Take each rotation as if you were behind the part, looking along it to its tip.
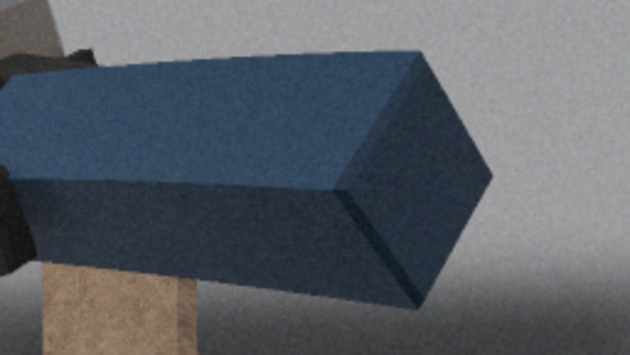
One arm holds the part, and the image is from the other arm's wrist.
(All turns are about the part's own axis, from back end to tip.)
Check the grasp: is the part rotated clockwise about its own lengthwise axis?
yes
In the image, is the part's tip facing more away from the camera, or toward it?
toward
